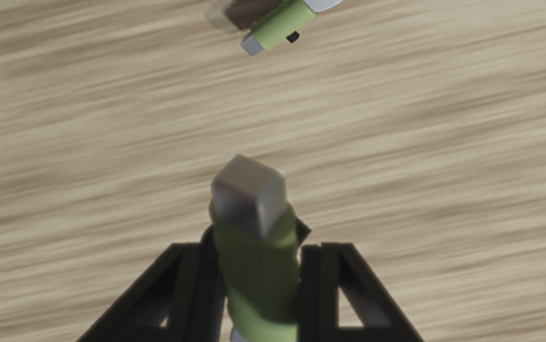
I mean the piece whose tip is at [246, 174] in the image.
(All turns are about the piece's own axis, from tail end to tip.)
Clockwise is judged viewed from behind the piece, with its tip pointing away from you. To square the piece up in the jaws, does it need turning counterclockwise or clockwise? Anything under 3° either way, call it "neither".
clockwise
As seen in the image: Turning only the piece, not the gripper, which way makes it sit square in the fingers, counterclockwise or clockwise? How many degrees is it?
30° counterclockwise
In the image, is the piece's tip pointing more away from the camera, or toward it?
toward
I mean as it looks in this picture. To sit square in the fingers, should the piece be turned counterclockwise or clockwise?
counterclockwise
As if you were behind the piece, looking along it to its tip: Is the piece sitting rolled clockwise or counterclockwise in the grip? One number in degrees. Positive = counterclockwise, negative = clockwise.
30
